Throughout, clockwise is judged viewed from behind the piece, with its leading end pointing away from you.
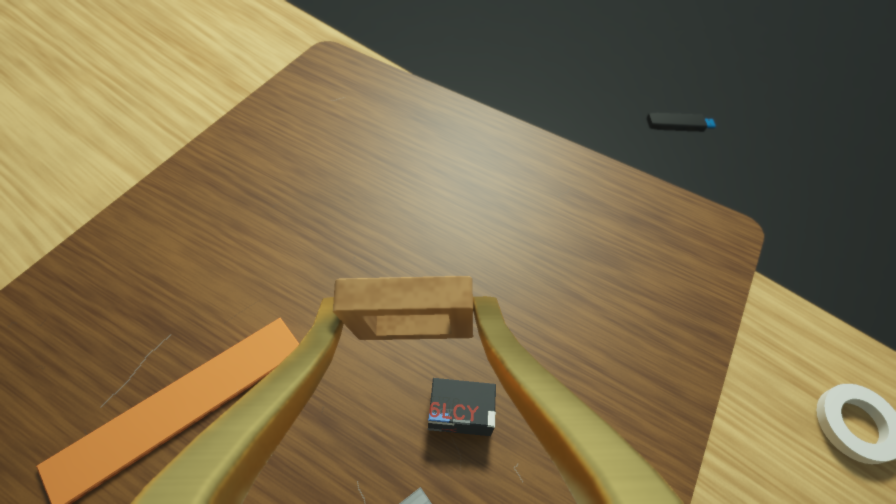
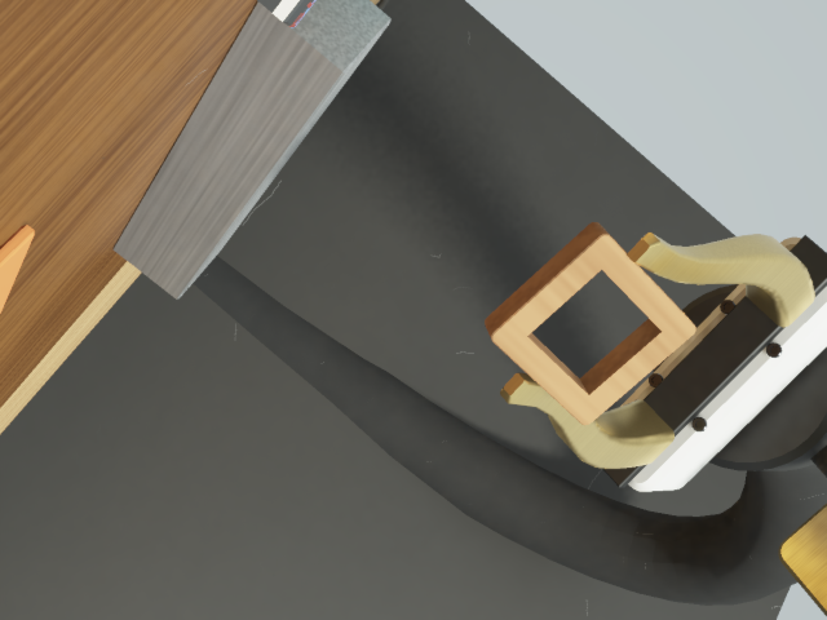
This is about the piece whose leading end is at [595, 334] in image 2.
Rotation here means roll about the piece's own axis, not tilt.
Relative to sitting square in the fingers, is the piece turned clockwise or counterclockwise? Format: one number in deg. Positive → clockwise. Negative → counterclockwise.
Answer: -6
